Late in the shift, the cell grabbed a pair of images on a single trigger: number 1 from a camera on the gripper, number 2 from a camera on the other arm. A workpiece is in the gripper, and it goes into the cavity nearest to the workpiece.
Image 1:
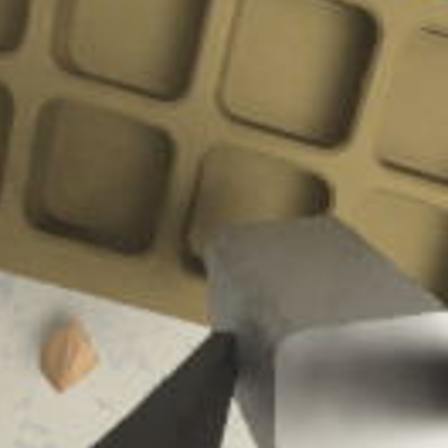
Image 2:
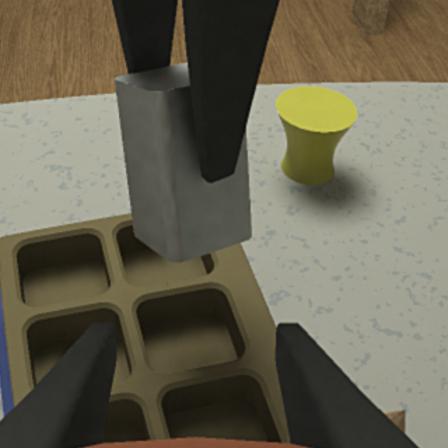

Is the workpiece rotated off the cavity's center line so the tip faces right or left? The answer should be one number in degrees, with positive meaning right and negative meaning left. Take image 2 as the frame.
+6
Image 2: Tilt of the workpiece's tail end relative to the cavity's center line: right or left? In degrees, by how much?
left, 6 degrees
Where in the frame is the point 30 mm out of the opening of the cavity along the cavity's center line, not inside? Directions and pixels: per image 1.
[242, 248]
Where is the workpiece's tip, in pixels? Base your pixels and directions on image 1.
[278, 288]
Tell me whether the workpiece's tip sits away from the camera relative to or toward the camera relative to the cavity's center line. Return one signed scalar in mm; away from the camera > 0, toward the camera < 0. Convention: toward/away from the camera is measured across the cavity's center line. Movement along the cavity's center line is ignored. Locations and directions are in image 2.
+13.9
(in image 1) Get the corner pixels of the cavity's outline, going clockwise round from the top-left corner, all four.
[202, 141], [336, 180], [299, 305], [172, 270]
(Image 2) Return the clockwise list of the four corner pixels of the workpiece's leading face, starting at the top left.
[130, 232], [207, 208], [257, 237], [173, 265]
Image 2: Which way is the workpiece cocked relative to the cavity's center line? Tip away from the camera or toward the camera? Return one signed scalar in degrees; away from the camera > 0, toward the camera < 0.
-19
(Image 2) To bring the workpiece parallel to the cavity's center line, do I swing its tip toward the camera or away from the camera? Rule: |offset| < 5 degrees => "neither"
away
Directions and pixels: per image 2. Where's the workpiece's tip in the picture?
[192, 234]
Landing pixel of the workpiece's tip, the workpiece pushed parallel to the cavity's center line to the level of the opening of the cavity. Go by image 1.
[288, 249]
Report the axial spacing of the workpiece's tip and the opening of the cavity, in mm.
44.7 mm
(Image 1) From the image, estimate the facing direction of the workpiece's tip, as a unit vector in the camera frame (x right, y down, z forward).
[-0.33, -0.39, 0.86]
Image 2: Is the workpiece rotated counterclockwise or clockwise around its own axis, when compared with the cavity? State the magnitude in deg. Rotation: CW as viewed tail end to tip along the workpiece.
counterclockwise, 16 degrees
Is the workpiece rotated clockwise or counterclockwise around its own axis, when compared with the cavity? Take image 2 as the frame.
counterclockwise
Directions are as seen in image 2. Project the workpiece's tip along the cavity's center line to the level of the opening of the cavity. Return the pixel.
[191, 303]
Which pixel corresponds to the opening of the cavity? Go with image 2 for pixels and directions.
[189, 326]
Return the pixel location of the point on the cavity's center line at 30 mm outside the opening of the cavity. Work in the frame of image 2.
[190, 282]
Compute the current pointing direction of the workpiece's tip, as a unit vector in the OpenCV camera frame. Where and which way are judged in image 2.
[0.08, 0.86, 0.51]
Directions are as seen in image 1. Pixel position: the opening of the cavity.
[252, 226]
